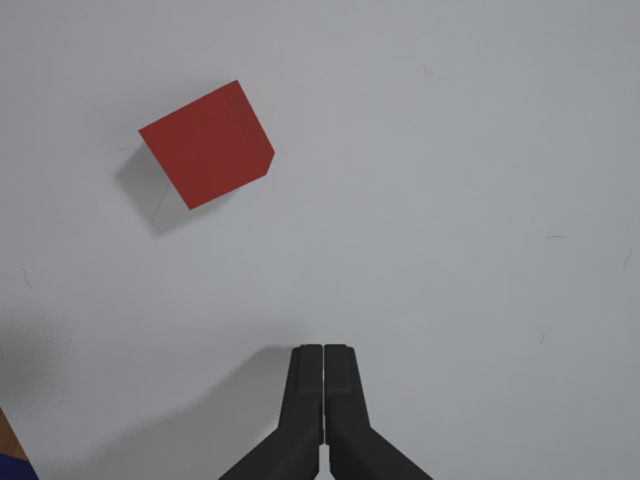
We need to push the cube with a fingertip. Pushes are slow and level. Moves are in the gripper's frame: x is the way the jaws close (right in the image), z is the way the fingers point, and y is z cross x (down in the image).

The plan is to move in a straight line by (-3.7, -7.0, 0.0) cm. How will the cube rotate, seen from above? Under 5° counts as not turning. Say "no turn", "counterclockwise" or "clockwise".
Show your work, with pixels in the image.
The push goes from (323, 370) to (168, 156).
In the image, it goes mostly up.
The center of mass is at (214, 142). Projected to the push's height, it's at (209, 147).
The push's line passes left of the center of mass.
Pushing up, left of the center of mass, turns it clockwise.
Answer: clockwise

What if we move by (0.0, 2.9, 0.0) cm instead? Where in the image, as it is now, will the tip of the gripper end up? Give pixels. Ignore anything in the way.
(324, 432)

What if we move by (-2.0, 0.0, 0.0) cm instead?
(262, 371)

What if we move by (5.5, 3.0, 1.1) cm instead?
(469, 408)
